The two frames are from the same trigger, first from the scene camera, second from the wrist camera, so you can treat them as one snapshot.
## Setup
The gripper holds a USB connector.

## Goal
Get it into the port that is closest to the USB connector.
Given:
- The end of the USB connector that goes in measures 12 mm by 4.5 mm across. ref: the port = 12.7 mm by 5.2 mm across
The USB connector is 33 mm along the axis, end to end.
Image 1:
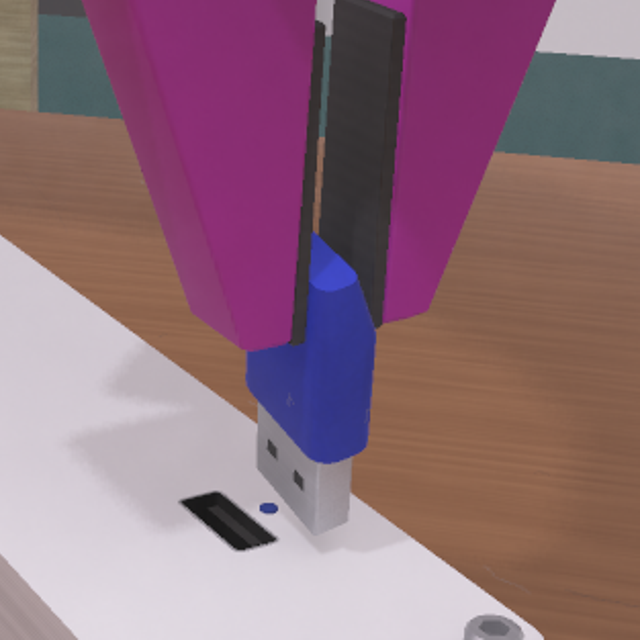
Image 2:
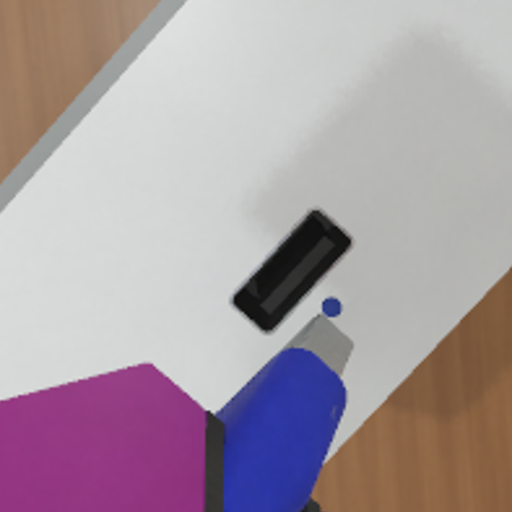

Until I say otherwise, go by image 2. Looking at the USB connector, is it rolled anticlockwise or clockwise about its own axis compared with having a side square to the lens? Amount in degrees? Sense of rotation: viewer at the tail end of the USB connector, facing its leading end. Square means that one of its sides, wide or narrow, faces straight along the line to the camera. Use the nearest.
Clockwise, 16°

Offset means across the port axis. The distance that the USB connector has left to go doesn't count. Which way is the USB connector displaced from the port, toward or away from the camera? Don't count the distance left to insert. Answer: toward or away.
away

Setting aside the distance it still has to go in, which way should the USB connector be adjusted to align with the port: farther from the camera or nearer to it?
Nearer

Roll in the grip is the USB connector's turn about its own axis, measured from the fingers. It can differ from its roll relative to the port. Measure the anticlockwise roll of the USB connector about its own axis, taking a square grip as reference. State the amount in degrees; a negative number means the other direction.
1

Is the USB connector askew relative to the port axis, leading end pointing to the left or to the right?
Right

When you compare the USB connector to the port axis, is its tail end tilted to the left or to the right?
Left
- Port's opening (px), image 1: (227, 520)
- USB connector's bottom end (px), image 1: (301, 494)
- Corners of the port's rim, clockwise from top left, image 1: (179, 501), (218, 491), (278, 540), (237, 551)
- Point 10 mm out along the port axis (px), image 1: (230, 438)
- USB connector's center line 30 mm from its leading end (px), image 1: (312, 281)
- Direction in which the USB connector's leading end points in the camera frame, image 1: [0.01, 0.82, 0.57]
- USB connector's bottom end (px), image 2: (296, 367)
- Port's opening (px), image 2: (291, 271)
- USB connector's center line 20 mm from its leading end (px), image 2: (239, 470)
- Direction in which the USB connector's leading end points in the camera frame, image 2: [0.30, -0.19, 0.93]
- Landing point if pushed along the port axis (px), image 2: (292, 351)
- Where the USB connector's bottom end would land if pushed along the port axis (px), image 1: (299, 533)
